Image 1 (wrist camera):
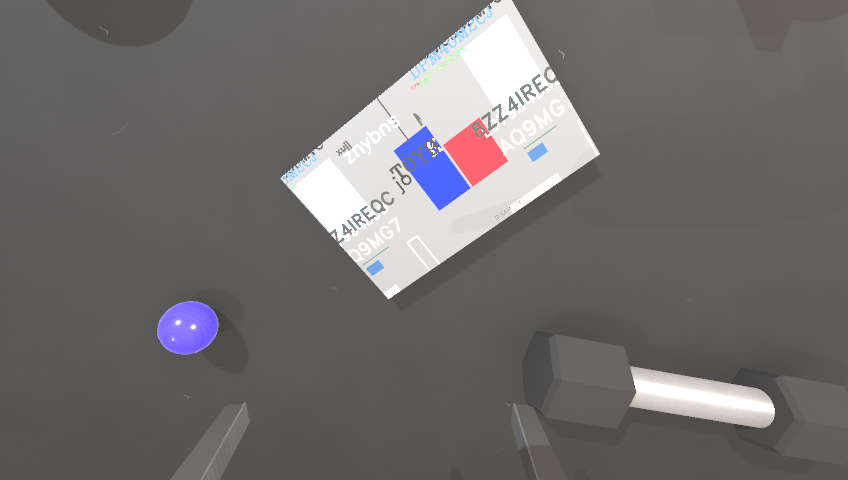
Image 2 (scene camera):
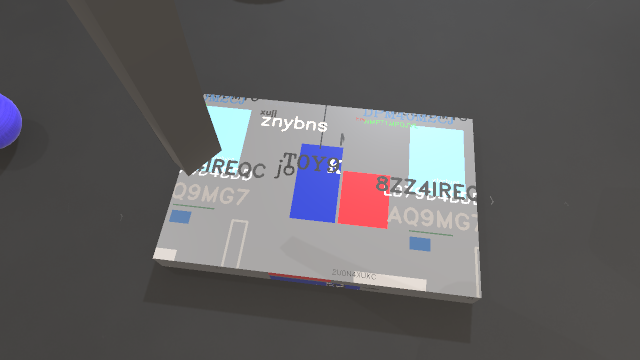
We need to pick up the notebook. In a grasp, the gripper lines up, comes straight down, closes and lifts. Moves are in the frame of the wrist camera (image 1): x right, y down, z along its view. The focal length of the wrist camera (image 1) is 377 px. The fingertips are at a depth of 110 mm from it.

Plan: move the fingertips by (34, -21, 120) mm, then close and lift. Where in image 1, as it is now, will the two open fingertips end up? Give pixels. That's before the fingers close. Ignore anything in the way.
(395, 287) and (520, 288)

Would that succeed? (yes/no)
no

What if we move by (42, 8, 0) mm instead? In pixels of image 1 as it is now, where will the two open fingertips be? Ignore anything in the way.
(392, 439) and (654, 439)

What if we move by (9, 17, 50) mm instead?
(325, 399) and (506, 400)

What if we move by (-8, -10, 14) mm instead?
(243, 363) and (478, 364)

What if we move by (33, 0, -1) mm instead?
(361, 413) and (625, 414)

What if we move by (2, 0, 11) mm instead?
(272, 396) and (511, 397)

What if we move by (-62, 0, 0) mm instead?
(36, 412) and (302, 412)
